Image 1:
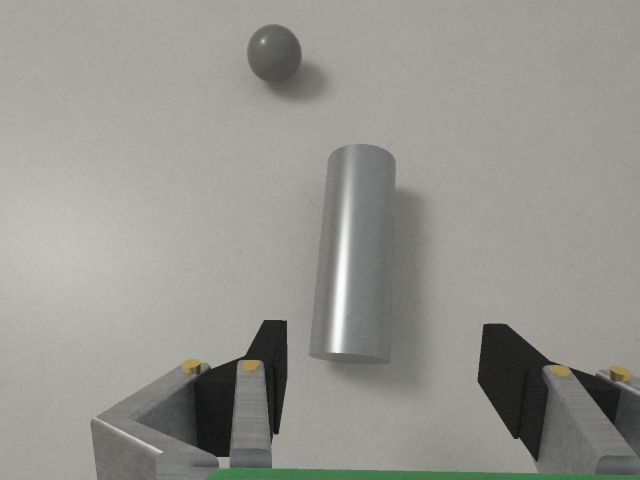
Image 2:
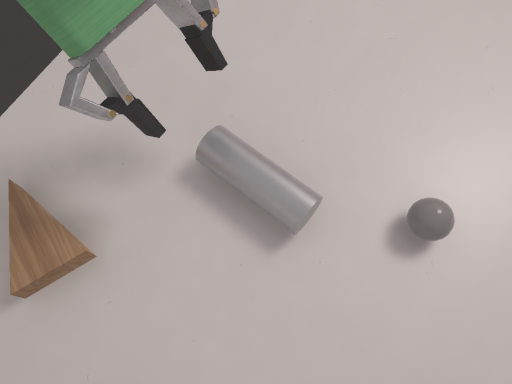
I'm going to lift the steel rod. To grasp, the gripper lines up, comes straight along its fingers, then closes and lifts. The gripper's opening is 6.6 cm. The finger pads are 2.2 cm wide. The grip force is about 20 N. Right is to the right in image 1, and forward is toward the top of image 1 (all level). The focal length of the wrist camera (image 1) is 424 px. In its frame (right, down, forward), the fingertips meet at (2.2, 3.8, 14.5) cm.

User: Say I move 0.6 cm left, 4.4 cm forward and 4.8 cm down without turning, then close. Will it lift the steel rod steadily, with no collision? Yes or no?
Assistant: No
